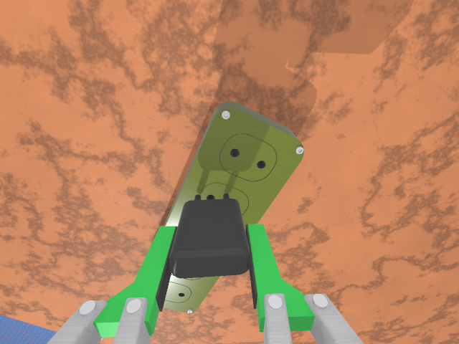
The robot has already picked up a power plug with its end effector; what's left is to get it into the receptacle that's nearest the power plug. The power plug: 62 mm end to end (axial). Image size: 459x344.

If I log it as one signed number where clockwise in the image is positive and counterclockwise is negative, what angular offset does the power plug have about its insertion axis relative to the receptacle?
-26°
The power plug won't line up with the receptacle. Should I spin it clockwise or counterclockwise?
Spin it 26° clockwise.
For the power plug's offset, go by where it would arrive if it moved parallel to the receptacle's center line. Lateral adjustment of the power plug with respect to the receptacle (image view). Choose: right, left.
Right
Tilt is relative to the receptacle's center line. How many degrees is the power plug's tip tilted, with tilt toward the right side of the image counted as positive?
-2°
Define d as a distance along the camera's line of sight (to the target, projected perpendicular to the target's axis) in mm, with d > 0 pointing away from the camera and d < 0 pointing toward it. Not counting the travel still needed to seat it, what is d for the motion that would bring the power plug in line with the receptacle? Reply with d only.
6.4
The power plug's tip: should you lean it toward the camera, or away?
toward
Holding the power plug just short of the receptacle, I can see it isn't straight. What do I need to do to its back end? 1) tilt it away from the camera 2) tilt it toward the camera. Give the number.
1
